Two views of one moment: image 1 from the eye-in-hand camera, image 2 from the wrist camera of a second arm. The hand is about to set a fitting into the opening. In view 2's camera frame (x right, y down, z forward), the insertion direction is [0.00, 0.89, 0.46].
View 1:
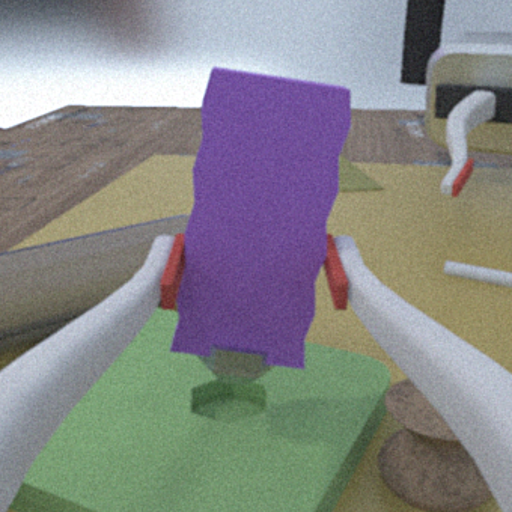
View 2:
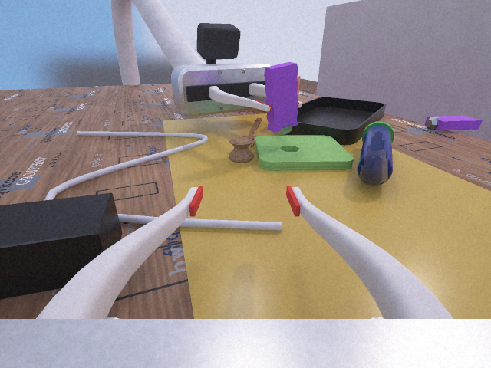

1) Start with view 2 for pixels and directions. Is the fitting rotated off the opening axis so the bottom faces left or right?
right
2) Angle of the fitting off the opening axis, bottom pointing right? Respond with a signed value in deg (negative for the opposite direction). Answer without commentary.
+5.0
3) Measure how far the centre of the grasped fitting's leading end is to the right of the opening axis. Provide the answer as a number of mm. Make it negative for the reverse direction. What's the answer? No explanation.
-8.6
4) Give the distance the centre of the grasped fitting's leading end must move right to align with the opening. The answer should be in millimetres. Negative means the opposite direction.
+8.6
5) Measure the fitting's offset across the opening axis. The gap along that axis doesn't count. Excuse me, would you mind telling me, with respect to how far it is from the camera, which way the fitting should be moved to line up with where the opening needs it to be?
Nearer the camera
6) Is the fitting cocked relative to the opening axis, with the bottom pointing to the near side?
no
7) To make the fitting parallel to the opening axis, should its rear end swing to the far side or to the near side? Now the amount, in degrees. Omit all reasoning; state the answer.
far side, 7.9°
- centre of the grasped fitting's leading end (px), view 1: [234, 373]
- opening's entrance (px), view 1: [228, 398]
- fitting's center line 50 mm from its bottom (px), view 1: [267, 159]
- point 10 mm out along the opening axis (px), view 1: [228, 363]
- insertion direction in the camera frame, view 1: [0.00, 0.94, 0.33]
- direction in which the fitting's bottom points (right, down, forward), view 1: [-0.15, 0.95, 0.27]
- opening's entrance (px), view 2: [289, 148]
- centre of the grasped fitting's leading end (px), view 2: [282, 132]
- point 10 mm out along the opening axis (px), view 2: [290, 139]
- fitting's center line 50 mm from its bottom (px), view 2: [281, 84]
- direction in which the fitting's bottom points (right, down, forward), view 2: [0.10, 0.82, 0.57]
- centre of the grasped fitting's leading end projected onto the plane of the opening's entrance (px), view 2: [281, 145]
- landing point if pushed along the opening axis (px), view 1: [234, 426]
